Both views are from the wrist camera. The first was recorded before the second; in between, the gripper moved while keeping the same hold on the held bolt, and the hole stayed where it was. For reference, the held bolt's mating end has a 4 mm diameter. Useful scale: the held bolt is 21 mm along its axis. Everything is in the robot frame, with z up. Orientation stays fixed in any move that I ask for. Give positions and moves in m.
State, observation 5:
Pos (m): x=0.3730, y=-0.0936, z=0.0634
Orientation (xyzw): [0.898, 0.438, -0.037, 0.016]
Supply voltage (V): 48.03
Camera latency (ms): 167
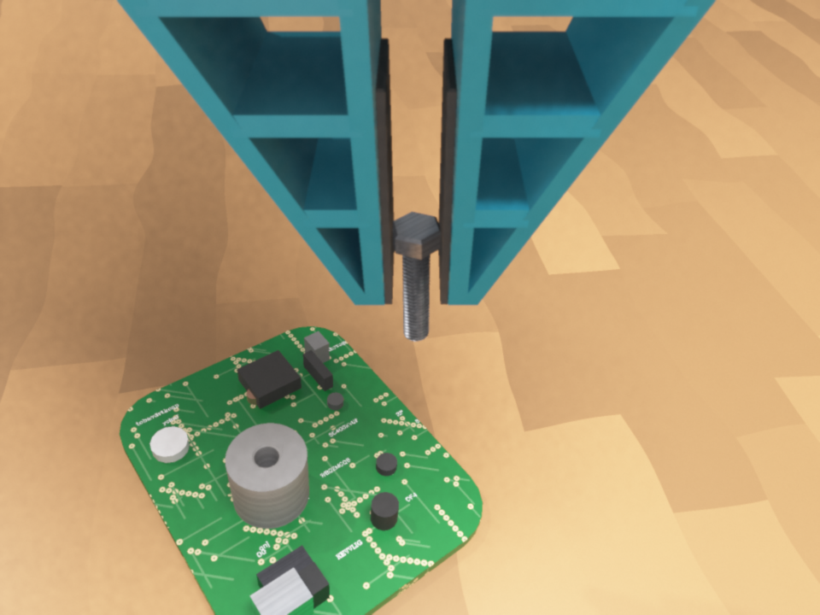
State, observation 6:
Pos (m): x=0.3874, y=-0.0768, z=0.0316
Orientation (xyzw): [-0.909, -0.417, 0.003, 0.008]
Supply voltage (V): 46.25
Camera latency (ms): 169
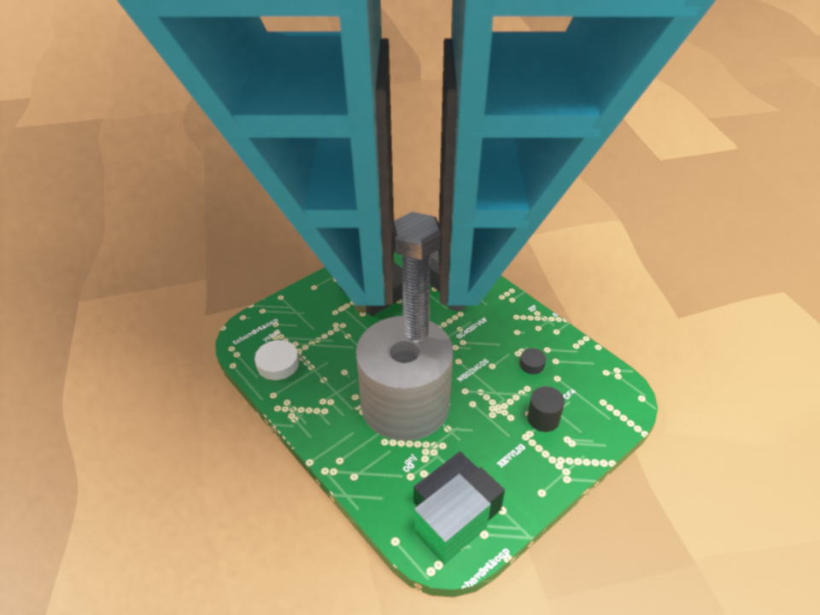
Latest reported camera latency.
169 ms
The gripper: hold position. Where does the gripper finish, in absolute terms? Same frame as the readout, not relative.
x=0.3874, y=-0.0768, z=0.0316
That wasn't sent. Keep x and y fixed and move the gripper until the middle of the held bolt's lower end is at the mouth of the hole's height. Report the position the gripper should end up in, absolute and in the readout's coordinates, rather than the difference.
x=0.3874, y=-0.0768, z=0.0294
